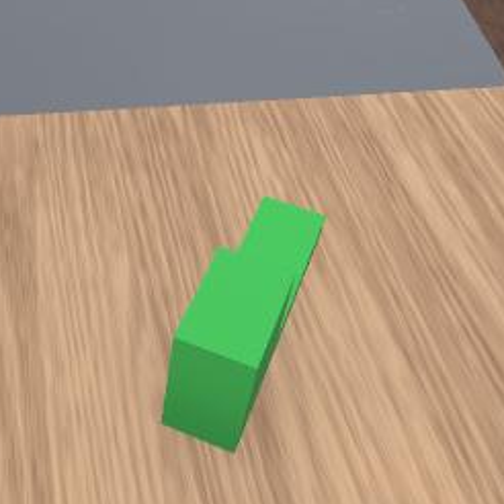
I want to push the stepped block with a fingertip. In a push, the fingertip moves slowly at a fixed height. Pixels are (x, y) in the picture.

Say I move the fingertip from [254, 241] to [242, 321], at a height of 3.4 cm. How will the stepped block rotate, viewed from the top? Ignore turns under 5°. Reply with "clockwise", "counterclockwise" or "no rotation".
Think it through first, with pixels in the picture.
In the picture, it goes mostly down.
The center of mass is at [240, 324]. Projected to the push's height, it's at [246, 298].
The push's line passes through the center of mass.
Pushing down, through the center of mass, slides it with almost no turn.
Answer: no rotation
